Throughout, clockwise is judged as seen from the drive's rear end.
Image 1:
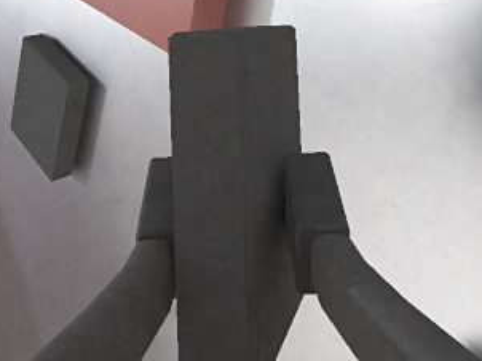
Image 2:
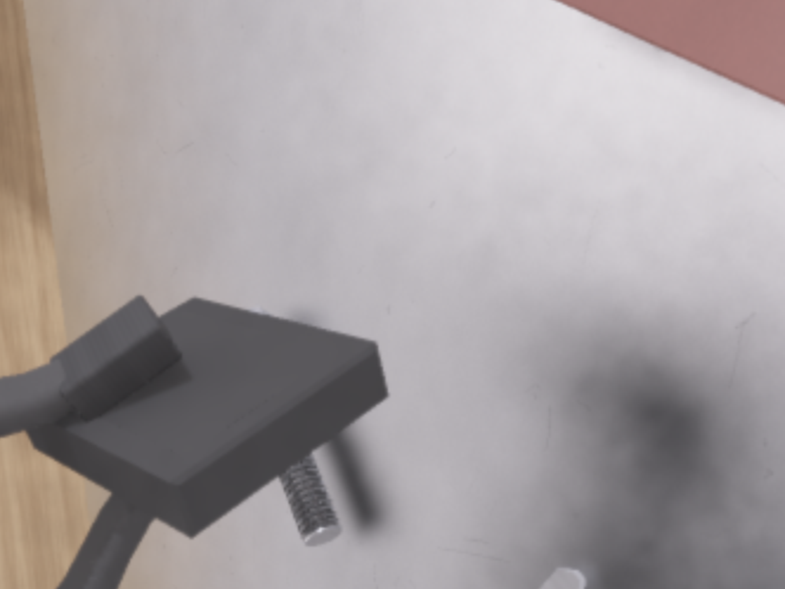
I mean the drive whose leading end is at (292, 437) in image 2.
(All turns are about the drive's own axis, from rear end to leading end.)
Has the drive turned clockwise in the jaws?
No
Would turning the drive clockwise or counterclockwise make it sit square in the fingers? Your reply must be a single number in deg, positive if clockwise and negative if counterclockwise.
+17
